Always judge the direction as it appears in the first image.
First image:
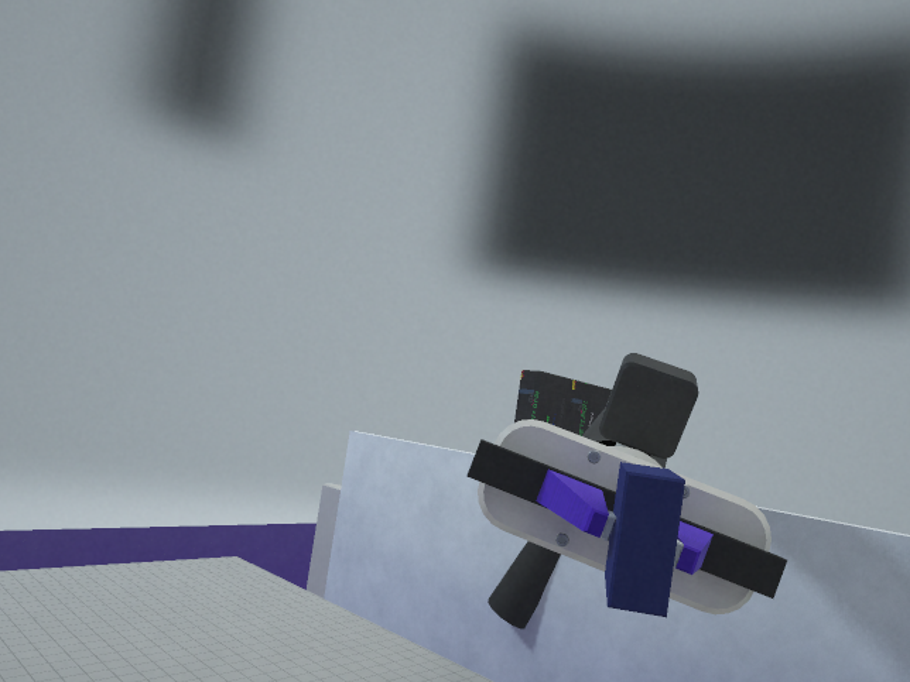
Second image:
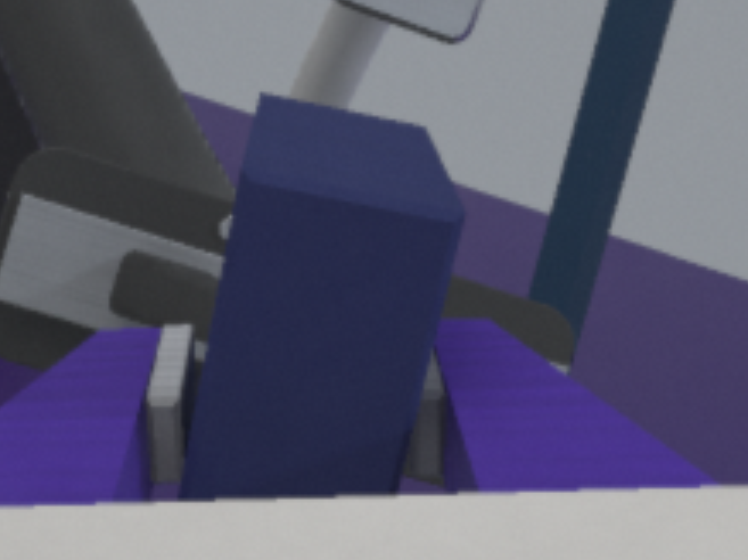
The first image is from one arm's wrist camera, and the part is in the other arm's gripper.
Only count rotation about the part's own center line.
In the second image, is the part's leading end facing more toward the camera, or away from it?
away
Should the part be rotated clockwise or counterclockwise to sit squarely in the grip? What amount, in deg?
clockwise, 13°
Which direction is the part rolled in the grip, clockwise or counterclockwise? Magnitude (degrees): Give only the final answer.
counterclockwise, 13°
